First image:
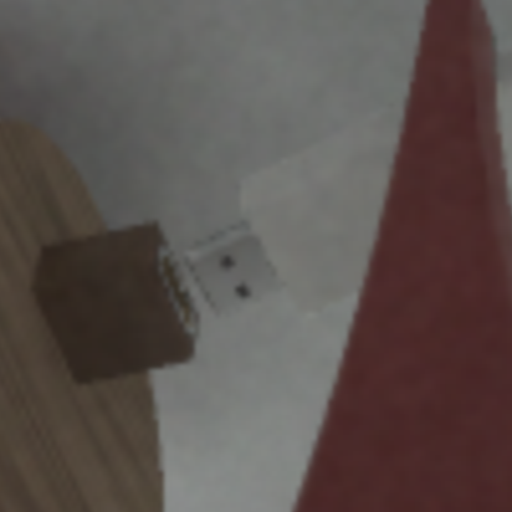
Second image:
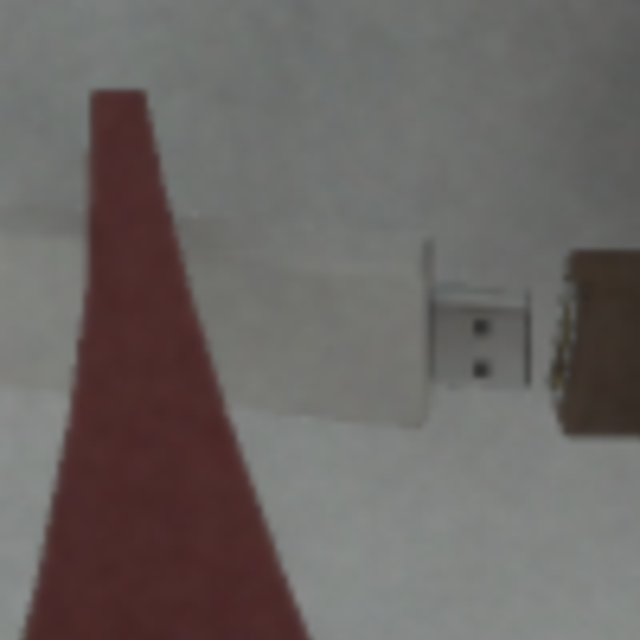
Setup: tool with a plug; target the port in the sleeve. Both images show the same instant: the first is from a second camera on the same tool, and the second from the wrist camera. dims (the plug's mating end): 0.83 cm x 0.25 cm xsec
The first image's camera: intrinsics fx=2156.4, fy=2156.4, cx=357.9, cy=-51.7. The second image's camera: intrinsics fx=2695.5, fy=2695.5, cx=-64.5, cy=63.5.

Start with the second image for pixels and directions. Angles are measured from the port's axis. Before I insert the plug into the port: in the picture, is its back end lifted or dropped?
Lifted
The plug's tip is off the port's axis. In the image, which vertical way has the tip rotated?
Down
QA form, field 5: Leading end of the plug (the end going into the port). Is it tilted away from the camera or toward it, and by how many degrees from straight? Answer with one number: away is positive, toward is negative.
-15°
